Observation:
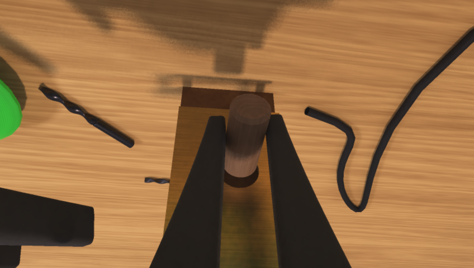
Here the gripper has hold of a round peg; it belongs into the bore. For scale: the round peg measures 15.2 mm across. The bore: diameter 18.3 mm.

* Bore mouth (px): x=238, y=170
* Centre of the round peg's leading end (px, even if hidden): x=239, y=164
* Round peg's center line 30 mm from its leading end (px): x=248, y=120
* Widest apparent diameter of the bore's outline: 41 px
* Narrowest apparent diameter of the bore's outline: 34 px
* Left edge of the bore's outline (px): x=218, y=165
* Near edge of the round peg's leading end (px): x=236, y=175
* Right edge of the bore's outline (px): x=258, y=174
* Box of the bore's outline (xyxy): [218, 153, 258, 187]
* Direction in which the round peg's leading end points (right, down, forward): [-0.11, 0.62, 0.78]

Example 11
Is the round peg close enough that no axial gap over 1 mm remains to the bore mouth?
No
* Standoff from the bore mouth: 3 mm
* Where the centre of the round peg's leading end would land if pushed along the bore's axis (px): x=238, y=167

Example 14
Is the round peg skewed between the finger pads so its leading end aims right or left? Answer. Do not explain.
Left

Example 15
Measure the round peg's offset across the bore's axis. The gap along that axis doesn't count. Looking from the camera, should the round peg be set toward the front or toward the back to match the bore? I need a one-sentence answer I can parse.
It should be set toward the front.
